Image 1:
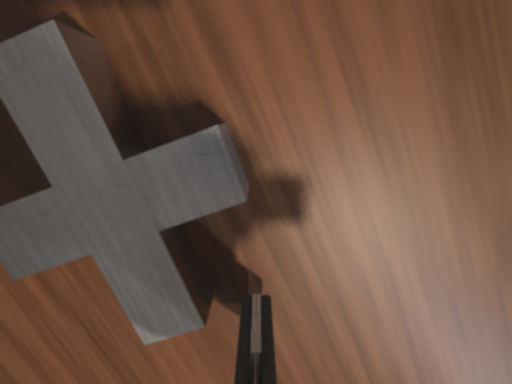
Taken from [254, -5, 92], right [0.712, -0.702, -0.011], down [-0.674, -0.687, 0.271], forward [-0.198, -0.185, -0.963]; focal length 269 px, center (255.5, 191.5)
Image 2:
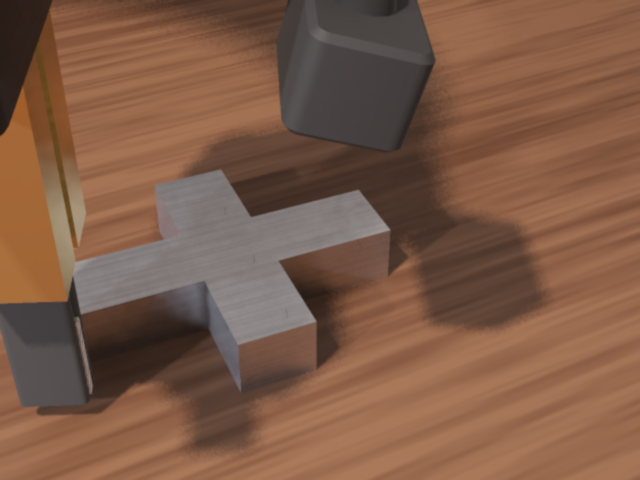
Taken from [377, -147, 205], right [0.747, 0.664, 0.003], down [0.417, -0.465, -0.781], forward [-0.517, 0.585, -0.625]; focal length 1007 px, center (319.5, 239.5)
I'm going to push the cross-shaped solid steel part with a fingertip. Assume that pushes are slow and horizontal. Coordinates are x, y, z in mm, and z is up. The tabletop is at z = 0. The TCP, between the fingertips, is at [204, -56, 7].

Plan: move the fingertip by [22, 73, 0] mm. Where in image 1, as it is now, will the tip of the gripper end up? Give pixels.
[143, 129]

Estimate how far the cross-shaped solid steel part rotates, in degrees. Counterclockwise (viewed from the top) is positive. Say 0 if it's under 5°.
37

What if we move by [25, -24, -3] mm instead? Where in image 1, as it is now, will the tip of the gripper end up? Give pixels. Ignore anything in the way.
[347, 308]
